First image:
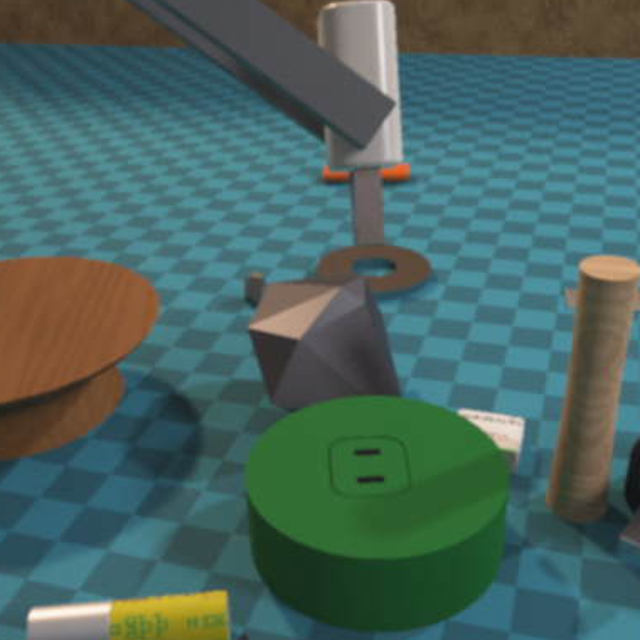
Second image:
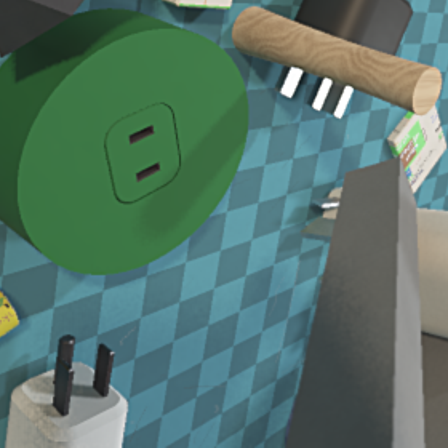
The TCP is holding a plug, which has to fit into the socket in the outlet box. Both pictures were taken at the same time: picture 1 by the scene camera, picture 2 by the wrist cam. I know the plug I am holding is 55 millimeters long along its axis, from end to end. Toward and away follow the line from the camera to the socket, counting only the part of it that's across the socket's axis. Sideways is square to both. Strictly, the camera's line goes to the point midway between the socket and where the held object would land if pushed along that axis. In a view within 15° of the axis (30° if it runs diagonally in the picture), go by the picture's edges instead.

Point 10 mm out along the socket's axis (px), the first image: (368, 436)
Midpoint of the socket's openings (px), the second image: (144, 153)

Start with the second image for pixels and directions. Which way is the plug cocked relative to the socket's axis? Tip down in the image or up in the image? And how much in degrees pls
Down, 12 deg

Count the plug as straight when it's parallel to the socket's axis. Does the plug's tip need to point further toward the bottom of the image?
No
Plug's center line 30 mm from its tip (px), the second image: (414, 267)
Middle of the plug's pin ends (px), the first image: (368, 244)
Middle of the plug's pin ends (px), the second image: (318, 250)
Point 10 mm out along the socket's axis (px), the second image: (166, 165)

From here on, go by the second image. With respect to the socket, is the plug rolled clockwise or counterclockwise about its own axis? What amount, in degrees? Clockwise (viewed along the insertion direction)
Counterclockwise, 3 deg

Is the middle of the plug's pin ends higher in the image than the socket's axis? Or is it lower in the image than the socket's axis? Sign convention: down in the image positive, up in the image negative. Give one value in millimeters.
0.0
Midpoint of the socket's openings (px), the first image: (368, 465)

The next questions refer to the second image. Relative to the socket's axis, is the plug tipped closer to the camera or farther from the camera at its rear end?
Closer

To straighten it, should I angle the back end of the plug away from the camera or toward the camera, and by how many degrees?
Away from the camera, 18 degrees
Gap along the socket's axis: 67.7 mm
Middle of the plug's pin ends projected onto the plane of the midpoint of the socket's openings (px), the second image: (145, 153)
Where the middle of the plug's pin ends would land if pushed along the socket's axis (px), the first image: (369, 465)

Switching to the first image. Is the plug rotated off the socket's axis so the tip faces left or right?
Right

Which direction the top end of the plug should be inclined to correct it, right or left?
It should be inclined to the right.

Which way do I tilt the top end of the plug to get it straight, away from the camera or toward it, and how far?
Toward the camera, 21 degrees

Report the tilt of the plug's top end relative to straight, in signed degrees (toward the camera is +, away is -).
-21°
